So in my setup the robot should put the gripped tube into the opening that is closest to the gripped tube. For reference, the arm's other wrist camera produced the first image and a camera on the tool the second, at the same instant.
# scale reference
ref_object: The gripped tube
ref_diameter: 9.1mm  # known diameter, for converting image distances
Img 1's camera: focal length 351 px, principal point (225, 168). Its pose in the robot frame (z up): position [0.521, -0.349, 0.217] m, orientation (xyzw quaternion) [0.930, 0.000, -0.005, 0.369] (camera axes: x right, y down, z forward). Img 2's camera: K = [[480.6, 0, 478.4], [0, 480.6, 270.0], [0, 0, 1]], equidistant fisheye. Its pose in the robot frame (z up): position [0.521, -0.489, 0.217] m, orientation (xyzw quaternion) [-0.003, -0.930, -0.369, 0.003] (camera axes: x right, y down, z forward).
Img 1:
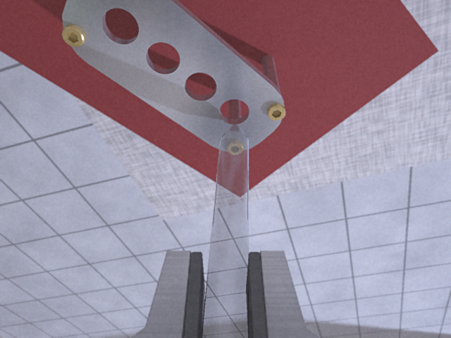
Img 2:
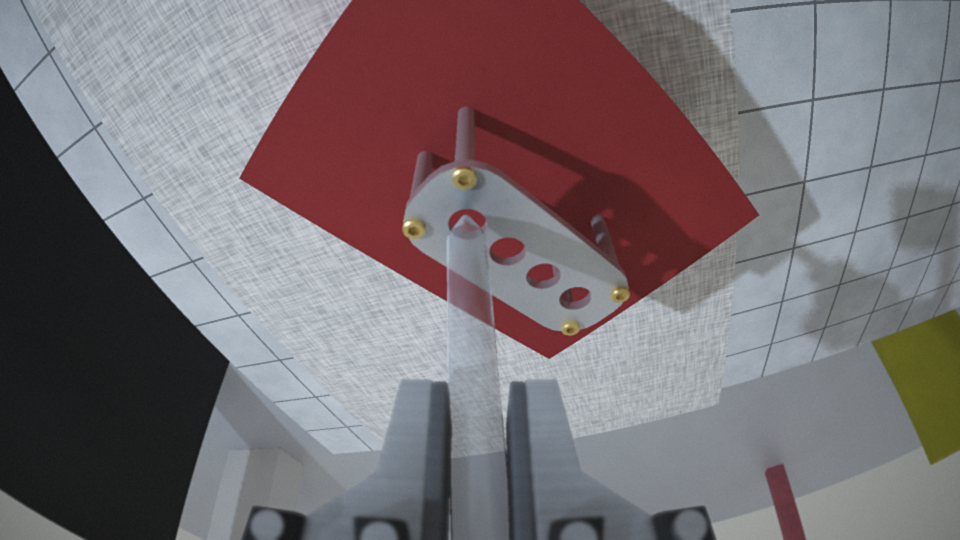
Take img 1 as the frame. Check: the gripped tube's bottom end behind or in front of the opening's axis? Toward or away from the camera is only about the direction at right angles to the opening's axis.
behind

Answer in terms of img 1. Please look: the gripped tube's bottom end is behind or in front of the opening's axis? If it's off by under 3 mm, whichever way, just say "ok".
behind

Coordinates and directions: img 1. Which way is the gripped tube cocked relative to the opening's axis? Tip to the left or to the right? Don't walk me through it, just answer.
right
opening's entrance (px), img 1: (234, 112)
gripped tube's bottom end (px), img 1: (235, 127)
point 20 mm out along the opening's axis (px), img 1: (234, 151)
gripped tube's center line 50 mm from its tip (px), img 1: (228, 258)
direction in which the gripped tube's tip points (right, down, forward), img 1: [0.05, -0.69, 0.73]
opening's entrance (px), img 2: (467, 224)
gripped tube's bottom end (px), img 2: (465, 218)
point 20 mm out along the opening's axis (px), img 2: (466, 279)
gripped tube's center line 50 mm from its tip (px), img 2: (474, 395)
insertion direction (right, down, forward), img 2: [-0.01, -0.69, 0.73]
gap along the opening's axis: 2.7 mm
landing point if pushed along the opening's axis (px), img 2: (465, 212)
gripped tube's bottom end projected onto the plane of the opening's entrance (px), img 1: (235, 122)
